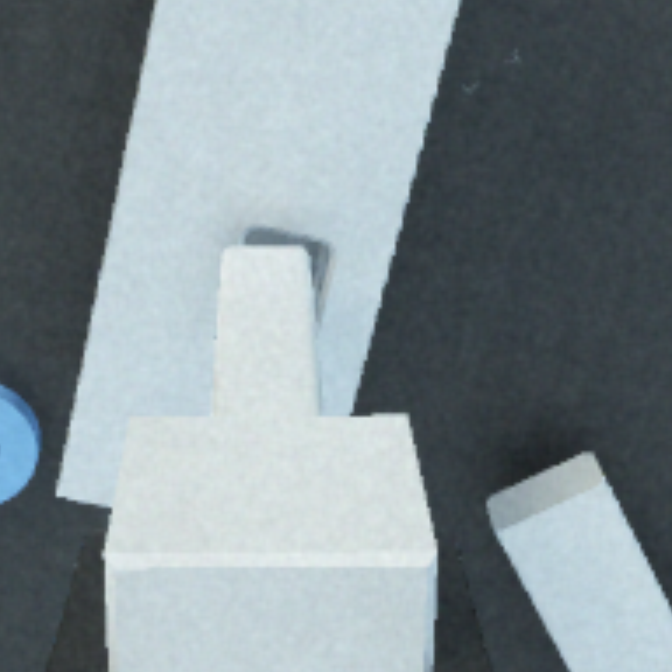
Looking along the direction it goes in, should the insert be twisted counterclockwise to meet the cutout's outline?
No.
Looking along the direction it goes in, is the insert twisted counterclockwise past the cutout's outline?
Yes.
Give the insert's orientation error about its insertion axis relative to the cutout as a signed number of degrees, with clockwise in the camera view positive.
-13°
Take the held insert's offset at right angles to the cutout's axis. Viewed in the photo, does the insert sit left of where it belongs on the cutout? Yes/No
Yes
